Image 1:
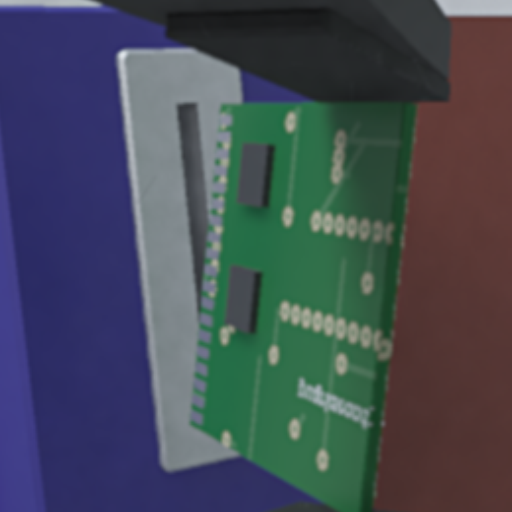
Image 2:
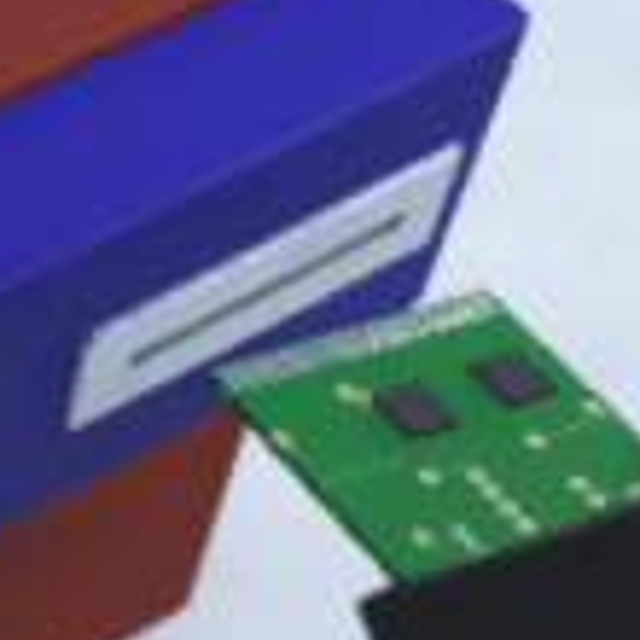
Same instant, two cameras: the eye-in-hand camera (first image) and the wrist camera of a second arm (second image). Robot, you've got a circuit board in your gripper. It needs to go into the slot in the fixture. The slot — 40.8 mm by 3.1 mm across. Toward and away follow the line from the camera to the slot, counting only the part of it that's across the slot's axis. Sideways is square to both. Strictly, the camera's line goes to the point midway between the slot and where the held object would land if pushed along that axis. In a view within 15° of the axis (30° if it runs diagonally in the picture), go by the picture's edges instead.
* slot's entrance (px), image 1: (202, 259)
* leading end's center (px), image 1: (210, 266)
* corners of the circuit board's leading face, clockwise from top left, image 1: (219, 104), (232, 106), (200, 423), (188, 423)
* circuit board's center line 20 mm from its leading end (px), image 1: (281, 286)
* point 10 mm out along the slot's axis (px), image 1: (238, 260)
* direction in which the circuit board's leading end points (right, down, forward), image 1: [-0.53, -0.13, 0.84]
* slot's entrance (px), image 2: (268, 289)
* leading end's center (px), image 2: (347, 332)
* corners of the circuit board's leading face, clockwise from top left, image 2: (209, 368), (483, 286), (478, 297), (205, 379)
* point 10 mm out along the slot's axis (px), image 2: (328, 348)
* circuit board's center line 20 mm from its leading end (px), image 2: (469, 454)
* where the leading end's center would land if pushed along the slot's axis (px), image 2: (276, 262)
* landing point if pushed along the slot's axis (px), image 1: (169, 264)

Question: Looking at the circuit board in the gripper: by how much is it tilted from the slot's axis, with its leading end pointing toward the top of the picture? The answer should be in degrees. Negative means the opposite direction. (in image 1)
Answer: 5

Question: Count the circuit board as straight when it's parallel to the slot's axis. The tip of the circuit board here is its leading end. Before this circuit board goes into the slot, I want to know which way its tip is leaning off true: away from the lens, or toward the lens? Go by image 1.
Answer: Away from the lens

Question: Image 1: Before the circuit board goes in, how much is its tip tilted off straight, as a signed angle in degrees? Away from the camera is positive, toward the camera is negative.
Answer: +4°

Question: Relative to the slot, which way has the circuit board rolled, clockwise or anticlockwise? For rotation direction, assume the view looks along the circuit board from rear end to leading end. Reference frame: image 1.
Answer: clockwise

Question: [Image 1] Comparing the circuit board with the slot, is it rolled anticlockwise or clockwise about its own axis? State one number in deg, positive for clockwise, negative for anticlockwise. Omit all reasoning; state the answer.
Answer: 10

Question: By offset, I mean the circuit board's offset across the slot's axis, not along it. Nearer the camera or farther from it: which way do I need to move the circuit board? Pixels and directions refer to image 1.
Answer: Farther from it.

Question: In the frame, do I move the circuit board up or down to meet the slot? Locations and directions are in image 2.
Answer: down

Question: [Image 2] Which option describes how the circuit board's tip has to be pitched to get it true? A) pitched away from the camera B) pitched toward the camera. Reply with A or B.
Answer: B

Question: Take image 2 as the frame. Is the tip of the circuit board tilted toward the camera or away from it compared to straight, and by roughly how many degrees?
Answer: Away from the camera, 6°

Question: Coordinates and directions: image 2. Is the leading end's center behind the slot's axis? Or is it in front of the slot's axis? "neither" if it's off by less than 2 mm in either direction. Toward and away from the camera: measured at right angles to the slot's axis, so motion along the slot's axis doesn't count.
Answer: in front

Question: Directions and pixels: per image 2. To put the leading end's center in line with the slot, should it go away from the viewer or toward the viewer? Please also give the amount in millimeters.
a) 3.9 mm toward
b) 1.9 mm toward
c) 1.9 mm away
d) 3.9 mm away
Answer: d
